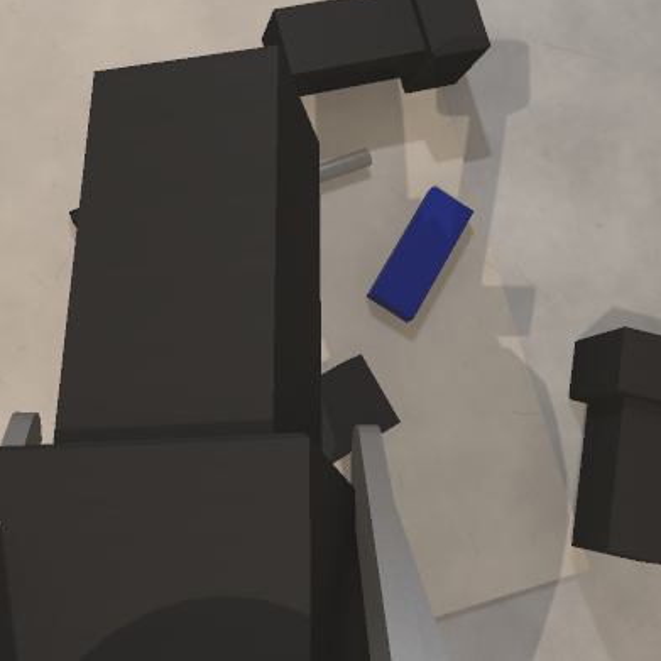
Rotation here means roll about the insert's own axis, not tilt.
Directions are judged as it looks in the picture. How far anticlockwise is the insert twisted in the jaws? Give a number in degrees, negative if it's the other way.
17
